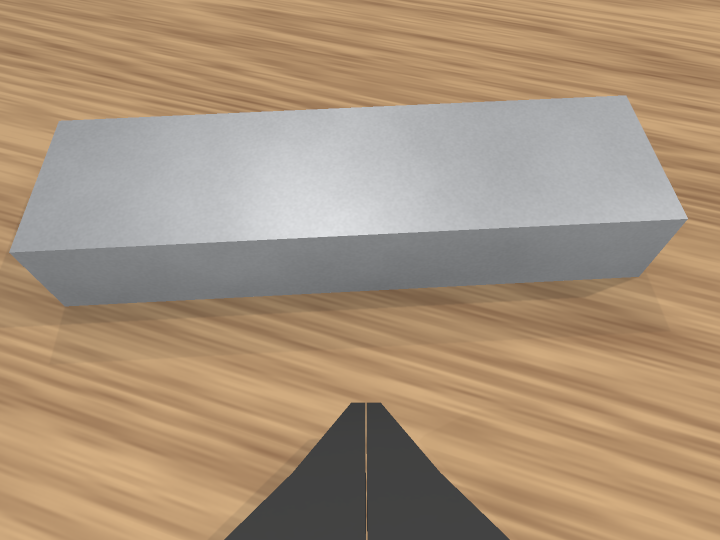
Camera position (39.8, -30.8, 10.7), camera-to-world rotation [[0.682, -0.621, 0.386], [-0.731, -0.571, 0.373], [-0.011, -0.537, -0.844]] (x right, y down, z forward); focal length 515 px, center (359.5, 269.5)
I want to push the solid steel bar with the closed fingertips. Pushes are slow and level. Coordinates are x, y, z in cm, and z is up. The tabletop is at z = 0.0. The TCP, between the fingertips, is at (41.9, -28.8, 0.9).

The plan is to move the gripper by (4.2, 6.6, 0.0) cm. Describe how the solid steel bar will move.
It slides, and turns clockwise by about 35° (seen from above).

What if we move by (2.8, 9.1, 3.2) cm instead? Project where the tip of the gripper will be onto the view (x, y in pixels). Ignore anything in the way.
(152, 12)

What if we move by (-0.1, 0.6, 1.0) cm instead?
(337, 380)
